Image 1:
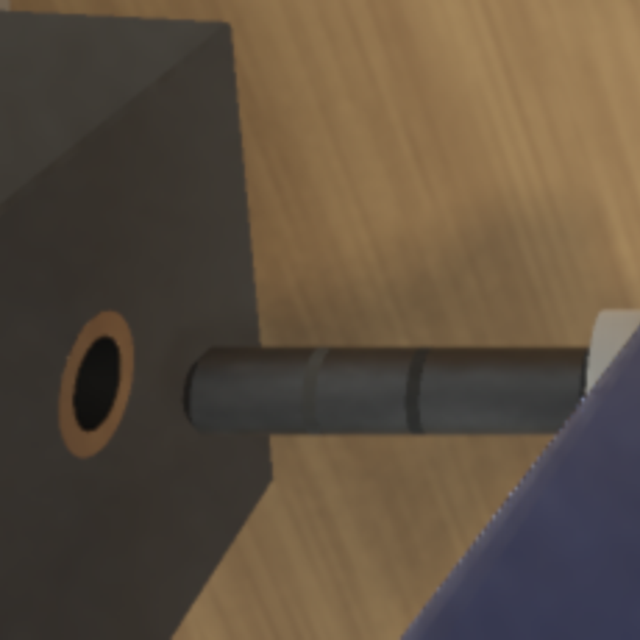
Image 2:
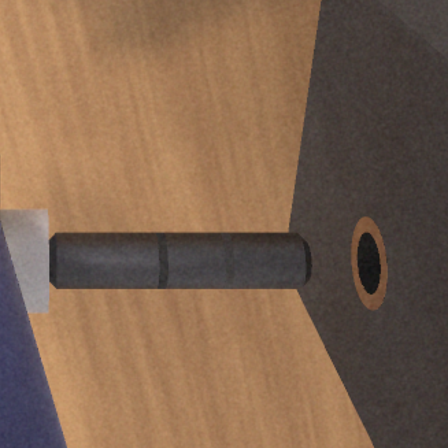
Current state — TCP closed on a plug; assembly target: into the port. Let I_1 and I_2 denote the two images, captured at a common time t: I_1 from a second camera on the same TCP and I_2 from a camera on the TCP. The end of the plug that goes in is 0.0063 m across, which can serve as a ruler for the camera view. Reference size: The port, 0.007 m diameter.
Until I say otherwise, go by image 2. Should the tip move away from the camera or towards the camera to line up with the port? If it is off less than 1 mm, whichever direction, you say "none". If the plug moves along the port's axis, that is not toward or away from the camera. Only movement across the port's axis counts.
none

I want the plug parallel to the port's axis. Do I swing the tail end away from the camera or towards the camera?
Towards

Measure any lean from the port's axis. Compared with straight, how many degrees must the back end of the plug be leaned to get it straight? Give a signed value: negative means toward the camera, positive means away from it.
-3°
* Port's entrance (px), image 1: (97, 383)
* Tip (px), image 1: (196, 390)
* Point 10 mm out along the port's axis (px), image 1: (230, 390)
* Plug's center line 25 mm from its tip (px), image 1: (532, 390)
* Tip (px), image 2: (306, 260)
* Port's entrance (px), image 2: (368, 262)
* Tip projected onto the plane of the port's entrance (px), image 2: (368, 261)
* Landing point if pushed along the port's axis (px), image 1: (97, 385)
